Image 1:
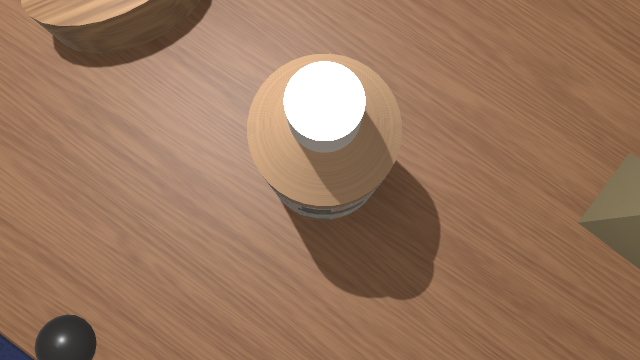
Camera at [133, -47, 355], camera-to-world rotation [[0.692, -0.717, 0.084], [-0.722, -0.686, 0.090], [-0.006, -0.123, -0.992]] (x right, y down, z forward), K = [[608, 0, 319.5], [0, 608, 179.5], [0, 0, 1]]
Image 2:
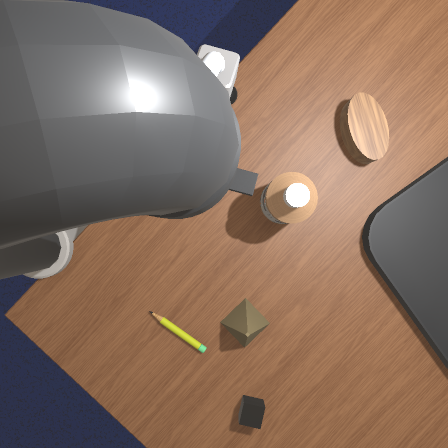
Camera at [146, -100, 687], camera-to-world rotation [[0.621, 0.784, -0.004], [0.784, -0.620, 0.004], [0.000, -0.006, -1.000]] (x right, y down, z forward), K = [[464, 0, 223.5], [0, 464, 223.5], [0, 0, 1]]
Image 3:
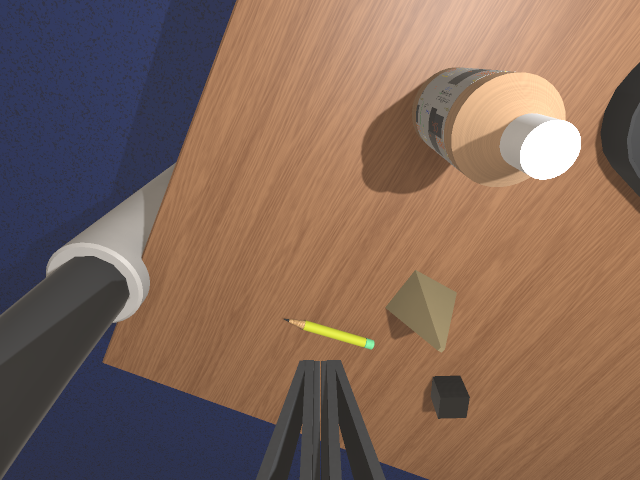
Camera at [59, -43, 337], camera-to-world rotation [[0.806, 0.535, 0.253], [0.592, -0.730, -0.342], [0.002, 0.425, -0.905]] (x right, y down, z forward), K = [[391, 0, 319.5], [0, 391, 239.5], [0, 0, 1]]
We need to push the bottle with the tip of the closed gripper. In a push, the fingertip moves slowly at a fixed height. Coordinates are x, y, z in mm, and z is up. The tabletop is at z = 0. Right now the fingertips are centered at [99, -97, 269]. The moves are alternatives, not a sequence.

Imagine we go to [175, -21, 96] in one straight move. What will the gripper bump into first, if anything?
The bottle

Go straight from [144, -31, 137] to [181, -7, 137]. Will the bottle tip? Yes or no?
Yes

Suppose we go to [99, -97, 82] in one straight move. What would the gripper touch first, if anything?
Nothing
